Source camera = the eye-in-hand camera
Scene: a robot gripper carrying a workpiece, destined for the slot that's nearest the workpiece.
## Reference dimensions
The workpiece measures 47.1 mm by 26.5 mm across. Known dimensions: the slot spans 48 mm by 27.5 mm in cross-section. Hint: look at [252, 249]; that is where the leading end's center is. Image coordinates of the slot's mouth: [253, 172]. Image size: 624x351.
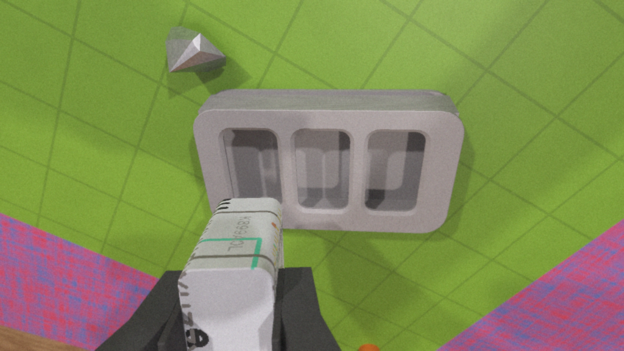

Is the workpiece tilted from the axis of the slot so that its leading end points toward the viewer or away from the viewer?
away
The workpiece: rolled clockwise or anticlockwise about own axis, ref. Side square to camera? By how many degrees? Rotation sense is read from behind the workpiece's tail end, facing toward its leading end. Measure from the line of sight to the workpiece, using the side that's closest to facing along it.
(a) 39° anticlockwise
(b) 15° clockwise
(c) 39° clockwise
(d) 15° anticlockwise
d
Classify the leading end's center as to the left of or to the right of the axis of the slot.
right
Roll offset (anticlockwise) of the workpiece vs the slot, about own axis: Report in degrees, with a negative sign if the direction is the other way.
-1
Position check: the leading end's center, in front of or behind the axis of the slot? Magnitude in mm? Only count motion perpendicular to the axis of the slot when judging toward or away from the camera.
behind, 4 mm
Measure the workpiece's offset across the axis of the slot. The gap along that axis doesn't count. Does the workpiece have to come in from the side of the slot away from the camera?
Yes
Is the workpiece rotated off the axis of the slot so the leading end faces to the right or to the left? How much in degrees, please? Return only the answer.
left, 1°
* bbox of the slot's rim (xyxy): [220, 131, 282, 209]
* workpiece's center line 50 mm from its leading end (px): [232, 332]
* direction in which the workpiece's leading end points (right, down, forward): [-0.03, -0.31, 0.95]
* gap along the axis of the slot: 48 mm
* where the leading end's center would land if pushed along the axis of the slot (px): [271, 185]
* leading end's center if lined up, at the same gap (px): [229, 235]
